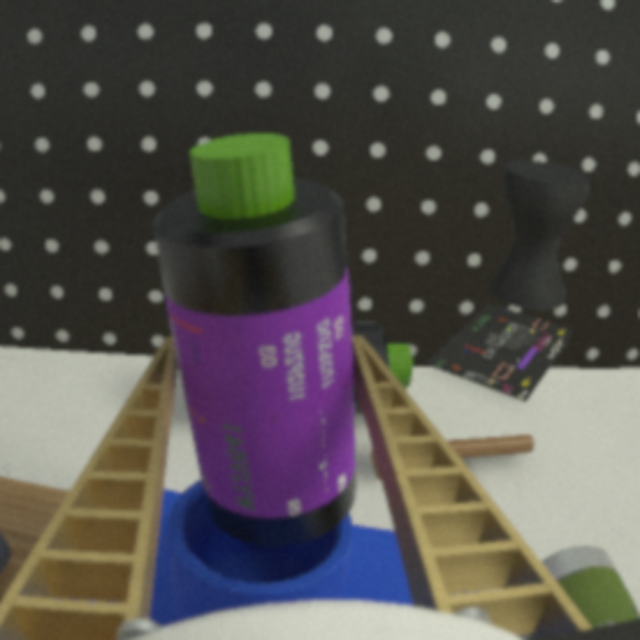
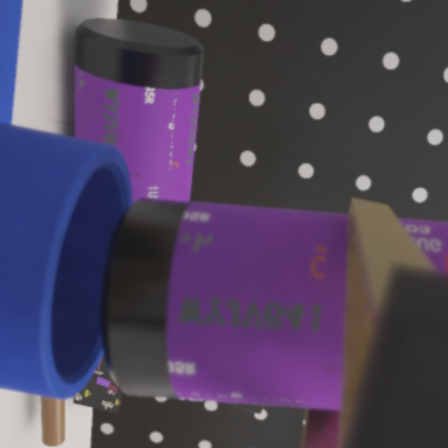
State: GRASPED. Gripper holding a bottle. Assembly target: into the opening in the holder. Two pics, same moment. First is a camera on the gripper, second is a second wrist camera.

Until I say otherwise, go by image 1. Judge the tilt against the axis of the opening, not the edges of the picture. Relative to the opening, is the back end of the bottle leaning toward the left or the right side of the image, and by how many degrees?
Toward the left side, 7 degrees
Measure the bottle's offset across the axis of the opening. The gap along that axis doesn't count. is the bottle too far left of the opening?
no
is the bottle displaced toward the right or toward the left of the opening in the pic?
toward the right
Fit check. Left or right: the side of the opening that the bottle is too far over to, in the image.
Right
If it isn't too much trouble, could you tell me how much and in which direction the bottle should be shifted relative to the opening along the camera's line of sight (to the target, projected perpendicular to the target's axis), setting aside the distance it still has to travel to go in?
3.8 mm toward the camera
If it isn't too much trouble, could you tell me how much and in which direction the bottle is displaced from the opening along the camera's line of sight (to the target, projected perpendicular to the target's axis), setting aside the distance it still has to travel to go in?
3.8 mm away from the camera
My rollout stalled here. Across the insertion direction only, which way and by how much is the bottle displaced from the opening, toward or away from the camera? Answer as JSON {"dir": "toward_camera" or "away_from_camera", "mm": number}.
{"dir": "away_from_camera", "mm": 3.8}
